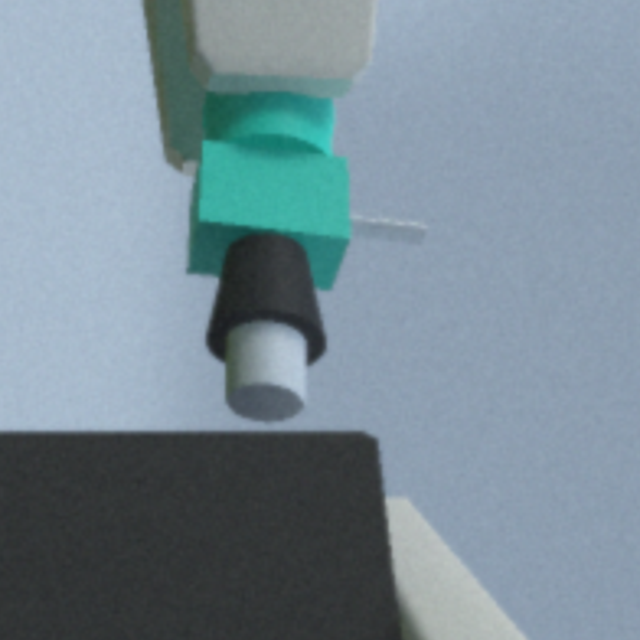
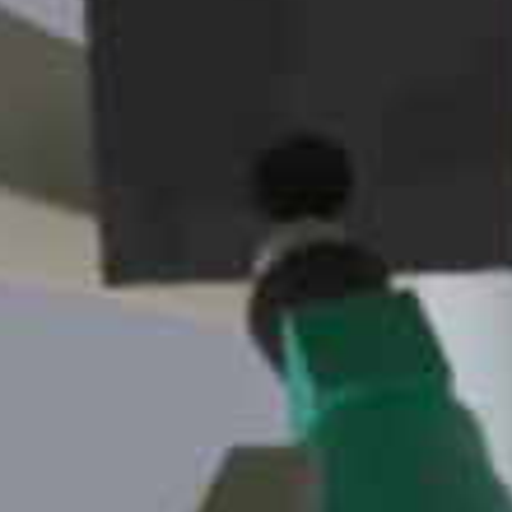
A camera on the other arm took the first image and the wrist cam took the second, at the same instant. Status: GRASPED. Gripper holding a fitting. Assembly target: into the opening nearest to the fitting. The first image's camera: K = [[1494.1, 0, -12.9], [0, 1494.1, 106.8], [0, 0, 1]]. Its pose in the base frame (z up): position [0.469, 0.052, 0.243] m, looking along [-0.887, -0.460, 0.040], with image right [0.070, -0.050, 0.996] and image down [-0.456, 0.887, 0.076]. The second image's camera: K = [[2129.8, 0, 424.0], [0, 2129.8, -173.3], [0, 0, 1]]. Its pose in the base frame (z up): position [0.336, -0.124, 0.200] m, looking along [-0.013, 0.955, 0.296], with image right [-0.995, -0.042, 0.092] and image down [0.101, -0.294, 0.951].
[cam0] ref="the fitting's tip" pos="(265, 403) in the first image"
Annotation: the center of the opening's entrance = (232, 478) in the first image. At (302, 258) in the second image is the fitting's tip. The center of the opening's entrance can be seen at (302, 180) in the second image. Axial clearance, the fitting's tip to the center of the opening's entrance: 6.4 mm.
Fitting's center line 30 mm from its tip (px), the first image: (267, 135)
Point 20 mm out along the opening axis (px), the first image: (216, 255)
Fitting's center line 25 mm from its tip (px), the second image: (388, 475)
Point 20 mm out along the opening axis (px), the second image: (296, 304)
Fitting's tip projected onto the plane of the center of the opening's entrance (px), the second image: (304, 220)
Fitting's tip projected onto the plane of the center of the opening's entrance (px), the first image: (271, 478)

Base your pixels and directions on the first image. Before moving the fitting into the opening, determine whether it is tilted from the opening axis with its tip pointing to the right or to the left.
Left

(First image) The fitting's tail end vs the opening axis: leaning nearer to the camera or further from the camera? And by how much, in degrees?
Further, 14°

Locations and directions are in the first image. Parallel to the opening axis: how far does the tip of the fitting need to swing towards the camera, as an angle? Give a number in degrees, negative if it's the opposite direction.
-14

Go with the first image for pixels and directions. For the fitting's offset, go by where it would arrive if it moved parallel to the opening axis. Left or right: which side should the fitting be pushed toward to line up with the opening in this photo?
left

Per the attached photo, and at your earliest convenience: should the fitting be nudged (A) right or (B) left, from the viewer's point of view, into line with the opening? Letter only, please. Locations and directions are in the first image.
B
